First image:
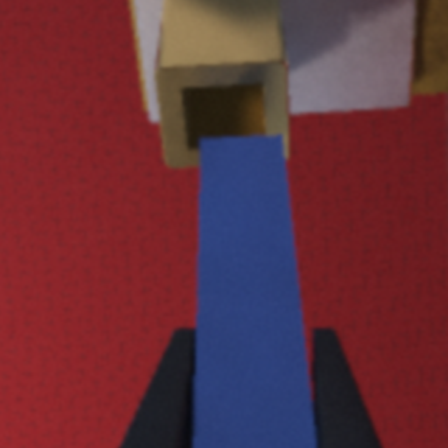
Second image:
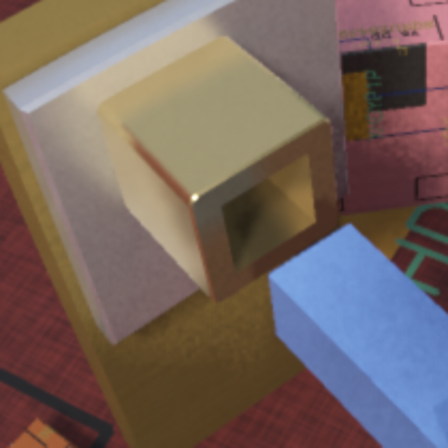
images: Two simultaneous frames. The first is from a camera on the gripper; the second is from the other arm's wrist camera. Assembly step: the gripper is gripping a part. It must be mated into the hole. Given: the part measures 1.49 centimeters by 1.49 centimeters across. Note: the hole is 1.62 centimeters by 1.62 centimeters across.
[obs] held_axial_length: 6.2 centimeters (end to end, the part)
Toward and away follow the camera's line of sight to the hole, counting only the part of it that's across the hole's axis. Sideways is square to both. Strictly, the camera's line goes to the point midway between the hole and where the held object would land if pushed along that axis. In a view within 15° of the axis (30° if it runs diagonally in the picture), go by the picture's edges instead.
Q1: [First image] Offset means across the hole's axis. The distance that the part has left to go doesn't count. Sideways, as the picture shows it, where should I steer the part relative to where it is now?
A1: Further left

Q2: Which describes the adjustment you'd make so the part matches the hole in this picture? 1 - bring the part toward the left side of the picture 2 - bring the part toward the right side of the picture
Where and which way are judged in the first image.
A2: 1

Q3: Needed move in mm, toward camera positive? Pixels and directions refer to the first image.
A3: 2 mm
